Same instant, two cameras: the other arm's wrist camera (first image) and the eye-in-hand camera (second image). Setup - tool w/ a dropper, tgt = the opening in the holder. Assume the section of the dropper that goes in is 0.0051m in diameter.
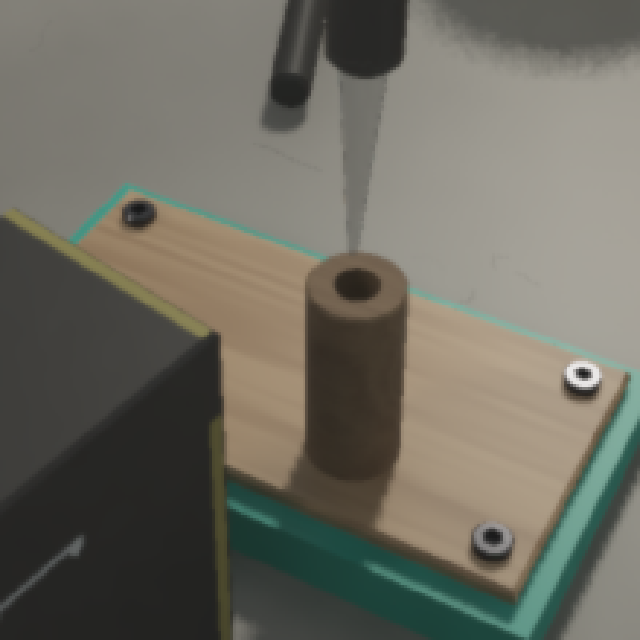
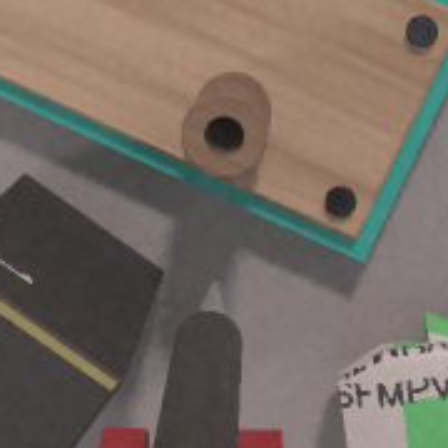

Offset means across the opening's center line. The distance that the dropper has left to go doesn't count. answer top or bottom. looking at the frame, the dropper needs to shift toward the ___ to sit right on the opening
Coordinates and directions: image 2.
top
